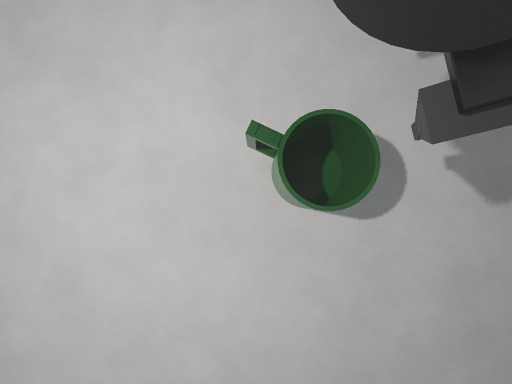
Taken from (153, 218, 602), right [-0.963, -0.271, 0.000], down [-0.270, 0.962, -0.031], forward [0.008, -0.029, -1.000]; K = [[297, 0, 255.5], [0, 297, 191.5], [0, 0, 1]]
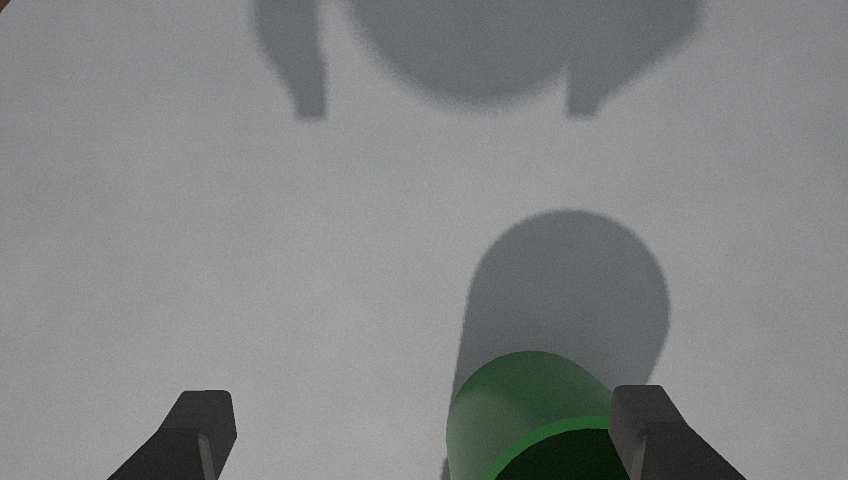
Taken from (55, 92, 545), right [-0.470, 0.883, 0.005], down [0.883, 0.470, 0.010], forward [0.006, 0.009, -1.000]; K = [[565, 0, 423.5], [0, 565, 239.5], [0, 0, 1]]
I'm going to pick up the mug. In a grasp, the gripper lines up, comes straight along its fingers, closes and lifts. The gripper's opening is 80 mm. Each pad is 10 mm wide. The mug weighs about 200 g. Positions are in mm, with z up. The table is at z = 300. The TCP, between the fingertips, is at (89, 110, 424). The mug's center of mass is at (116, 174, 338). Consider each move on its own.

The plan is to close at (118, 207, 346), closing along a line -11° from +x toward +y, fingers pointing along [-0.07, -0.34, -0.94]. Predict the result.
It slips out as the fingers close.

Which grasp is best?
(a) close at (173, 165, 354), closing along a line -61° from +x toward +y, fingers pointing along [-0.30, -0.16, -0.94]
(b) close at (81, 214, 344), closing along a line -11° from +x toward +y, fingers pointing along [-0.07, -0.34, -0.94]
(a)

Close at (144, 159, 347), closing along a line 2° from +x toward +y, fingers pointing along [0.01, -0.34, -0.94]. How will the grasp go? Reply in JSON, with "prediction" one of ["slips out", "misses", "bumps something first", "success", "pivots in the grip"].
{"prediction": "success"}

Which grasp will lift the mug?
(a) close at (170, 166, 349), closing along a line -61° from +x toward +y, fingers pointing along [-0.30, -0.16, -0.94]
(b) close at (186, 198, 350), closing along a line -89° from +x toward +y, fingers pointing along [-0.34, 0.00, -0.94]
(a)

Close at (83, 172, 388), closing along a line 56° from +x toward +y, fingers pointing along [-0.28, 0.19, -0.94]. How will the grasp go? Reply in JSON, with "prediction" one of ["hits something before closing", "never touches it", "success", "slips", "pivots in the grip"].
{"prediction": "hits something before closing"}

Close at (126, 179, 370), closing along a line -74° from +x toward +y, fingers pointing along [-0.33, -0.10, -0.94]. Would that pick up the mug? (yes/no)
yes

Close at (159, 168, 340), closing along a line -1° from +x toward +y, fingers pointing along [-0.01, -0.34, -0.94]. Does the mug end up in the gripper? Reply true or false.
true
